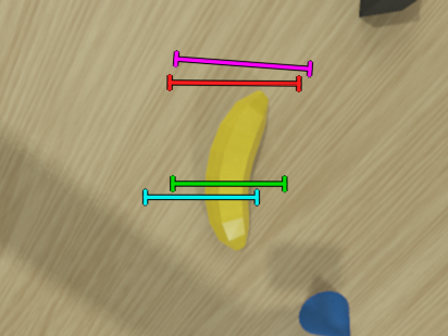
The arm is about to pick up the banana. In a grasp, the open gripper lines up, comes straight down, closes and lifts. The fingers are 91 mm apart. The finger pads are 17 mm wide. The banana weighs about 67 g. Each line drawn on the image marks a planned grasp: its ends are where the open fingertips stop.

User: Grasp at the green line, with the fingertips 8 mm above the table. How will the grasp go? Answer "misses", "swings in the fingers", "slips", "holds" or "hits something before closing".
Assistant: holds
